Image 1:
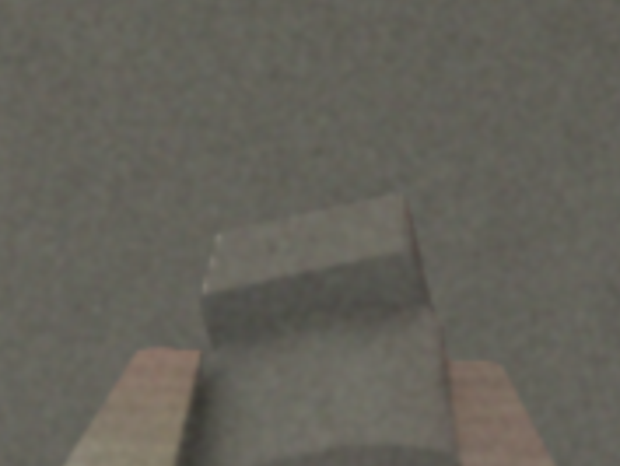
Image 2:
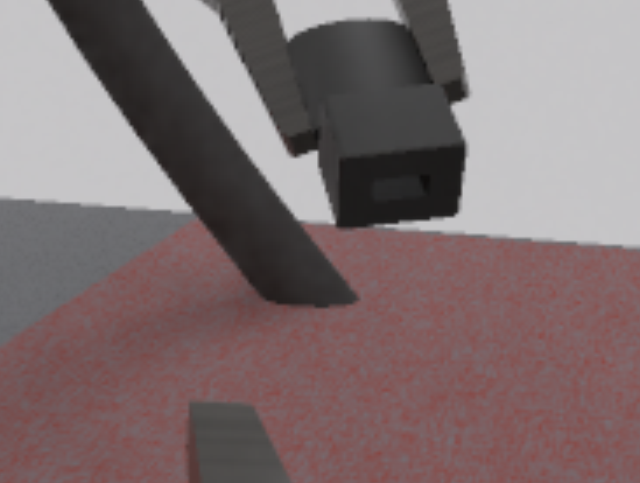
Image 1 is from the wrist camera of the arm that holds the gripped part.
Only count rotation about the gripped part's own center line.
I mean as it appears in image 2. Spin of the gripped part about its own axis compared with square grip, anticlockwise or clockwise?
Clockwise

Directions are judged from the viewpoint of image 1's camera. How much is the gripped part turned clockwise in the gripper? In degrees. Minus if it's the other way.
-16

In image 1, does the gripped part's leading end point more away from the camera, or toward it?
Away

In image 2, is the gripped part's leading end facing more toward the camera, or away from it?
Toward

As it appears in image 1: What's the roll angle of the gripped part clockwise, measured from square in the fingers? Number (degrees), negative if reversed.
-16

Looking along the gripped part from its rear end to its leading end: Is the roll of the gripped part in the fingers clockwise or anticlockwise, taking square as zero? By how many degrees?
16° anticlockwise
